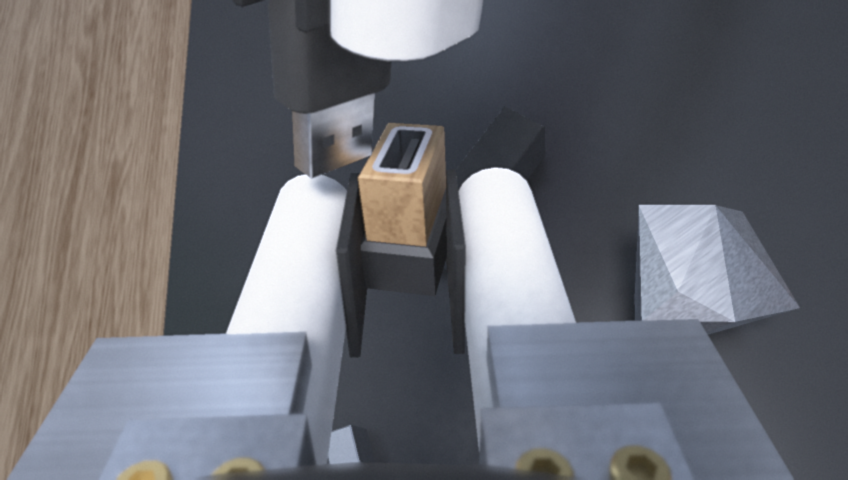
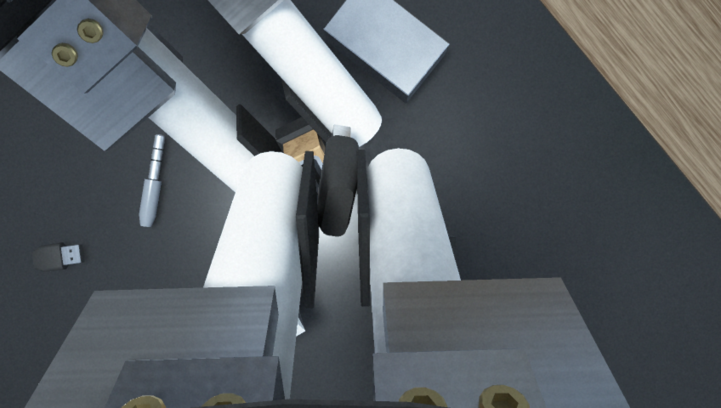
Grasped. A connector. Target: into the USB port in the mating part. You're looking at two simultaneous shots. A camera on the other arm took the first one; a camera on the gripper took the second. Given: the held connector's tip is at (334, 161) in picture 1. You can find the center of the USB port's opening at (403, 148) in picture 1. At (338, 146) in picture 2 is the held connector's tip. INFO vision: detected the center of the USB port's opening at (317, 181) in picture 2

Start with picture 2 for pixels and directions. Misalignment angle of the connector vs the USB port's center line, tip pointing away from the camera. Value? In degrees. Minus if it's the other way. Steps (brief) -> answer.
If it were straight, the connector would be seen about 23° from end-on
It's seen about 26° from end-on
Its tail end leans 26 - 23 = 3° further from the camera, so its tip points nearer to the camera
=> -3
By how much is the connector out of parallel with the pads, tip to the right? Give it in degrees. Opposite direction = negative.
0
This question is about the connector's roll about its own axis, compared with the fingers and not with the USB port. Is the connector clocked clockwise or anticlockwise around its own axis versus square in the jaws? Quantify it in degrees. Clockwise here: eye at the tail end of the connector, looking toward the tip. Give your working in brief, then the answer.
Across its tip, its midline runs from (329, 144) to (347, 147)
Square in the fingers, that would run from (329, 146) to (347, 145)
So it's rolled about 12° clockwise
=> Clockwise, 12°
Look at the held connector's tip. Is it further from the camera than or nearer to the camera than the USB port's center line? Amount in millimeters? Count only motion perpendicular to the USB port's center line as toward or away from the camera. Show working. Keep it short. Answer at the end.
Picture 2: tip at (338, 146), USB port at (317, 181)
Picture 1: tip at (334, 161), USB port at (403, 148)
Let g be the gap along the axis, d the offset away from picture 2's camera, and s the offset to the right in picture 2
s ≈ 7.8 mm
In picture 2 it looks -7.9 mm out along the axis: 0.44 g + 0.89 d - 0.06 s = -7.9
In picture 1 it looks -1.0 mm out along the axis: 0.86 g + 0.44 d + 0.24 s = -1.0
Solving: g = 1.2 mm, d = -9.0 mm
=> Nearer, 9.0 mm
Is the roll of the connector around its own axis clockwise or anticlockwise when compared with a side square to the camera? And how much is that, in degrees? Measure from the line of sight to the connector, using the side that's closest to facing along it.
Clockwise, 8°
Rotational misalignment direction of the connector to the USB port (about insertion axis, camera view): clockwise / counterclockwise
clockwise
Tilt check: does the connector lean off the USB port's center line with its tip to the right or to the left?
Right
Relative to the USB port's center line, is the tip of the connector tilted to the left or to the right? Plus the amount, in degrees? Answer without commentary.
Right, 8°
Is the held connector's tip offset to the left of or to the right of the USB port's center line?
Right
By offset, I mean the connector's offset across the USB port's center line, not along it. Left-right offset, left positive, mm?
-7.8 mm
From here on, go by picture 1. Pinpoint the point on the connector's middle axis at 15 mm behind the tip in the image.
(334, 72)
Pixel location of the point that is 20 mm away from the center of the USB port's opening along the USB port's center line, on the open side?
(393, 28)
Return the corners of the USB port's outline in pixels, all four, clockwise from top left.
(397, 129), (426, 131), (409, 170), (378, 168)
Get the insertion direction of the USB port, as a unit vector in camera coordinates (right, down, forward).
[0.05, 0.78, 0.63]
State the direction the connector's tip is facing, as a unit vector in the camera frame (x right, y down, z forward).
[-0.10, 0.76, 0.64]
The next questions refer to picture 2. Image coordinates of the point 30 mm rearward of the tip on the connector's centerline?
(337, 209)
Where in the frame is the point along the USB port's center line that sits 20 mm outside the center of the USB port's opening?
(324, 218)
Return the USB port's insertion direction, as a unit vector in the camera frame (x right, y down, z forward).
[-0.16, -0.47, 0.87]
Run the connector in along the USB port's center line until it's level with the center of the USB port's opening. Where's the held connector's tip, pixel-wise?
(337, 144)
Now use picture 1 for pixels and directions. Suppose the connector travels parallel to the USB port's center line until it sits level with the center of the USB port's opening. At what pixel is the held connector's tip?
(335, 167)
